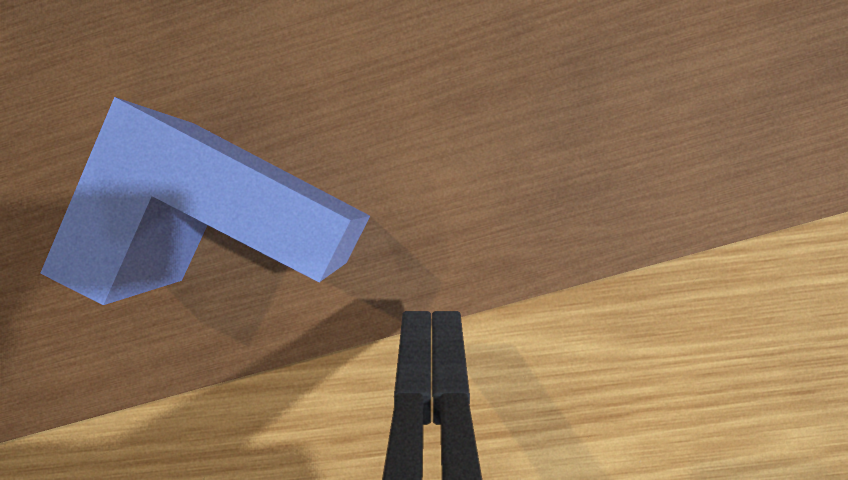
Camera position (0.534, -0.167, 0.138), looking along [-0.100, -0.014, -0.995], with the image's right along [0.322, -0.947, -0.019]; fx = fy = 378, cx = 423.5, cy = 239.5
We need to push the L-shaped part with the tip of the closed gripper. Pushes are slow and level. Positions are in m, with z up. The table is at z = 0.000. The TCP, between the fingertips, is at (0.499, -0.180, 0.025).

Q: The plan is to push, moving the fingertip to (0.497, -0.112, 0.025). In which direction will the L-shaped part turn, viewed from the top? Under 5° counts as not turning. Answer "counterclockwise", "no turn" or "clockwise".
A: no turn

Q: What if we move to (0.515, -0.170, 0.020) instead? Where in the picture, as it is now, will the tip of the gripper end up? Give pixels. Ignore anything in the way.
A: (419, 263)
